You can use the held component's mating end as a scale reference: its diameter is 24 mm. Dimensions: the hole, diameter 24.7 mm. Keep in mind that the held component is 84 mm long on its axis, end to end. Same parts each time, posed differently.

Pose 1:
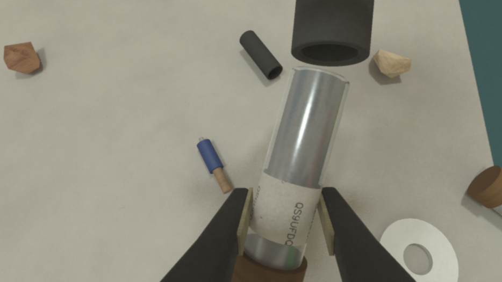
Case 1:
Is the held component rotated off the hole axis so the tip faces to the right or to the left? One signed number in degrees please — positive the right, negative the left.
+10.1
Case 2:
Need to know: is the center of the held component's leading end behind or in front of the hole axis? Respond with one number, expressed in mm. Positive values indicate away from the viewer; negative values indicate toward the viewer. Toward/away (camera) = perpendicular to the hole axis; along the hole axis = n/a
-13.4

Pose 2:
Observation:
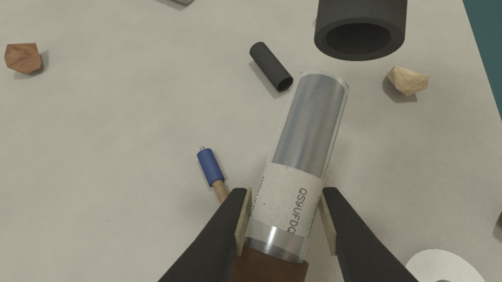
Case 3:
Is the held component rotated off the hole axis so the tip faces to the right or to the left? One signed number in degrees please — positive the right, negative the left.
+8.6
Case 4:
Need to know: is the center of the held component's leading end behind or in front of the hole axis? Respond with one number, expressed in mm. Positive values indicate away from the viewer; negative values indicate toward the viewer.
+12.4

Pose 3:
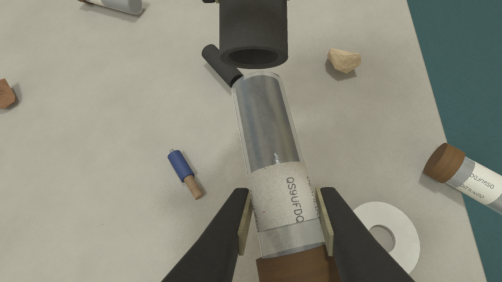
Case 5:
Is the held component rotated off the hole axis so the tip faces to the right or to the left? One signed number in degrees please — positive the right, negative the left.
-10.4
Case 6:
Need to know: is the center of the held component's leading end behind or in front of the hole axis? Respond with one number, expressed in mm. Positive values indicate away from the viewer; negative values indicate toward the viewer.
-7.1

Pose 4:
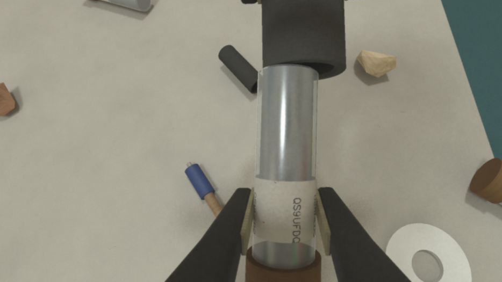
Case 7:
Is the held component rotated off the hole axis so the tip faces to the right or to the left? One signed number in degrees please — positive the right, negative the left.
+2.6
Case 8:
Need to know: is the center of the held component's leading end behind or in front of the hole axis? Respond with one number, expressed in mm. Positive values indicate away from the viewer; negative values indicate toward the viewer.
-3.7

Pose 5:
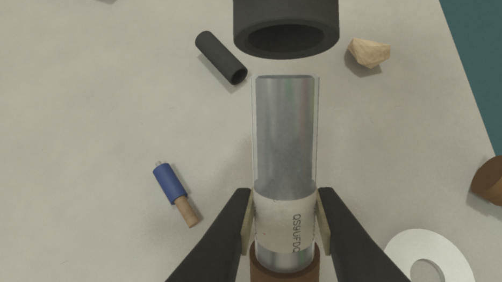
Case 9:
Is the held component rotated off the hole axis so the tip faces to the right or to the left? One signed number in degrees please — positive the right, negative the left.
+1.4
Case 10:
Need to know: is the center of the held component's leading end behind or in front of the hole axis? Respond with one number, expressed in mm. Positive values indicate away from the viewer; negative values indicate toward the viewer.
+5.3

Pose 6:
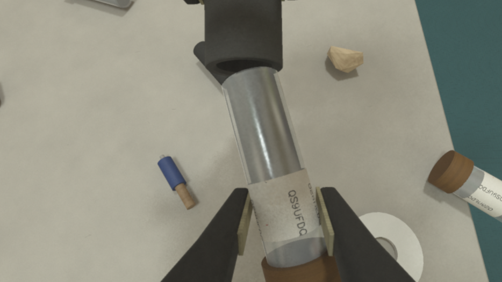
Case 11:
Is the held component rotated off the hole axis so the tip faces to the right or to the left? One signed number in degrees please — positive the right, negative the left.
-14.0
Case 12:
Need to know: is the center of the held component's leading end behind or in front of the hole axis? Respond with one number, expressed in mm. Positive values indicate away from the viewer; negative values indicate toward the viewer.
-6.3

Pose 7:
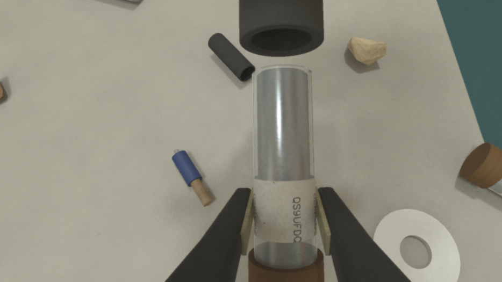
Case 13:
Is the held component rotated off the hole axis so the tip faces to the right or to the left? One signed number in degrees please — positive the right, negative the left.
0.0
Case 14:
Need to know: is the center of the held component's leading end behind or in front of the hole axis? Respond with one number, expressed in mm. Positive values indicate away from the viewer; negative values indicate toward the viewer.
0.0

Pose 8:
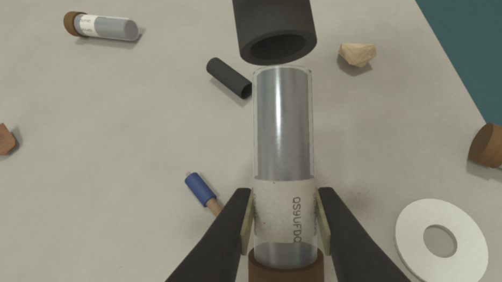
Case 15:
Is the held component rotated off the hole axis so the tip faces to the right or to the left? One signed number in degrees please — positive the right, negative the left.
+8.1
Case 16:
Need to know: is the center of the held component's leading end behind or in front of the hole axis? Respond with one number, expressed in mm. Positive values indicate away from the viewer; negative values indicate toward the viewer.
-7.1
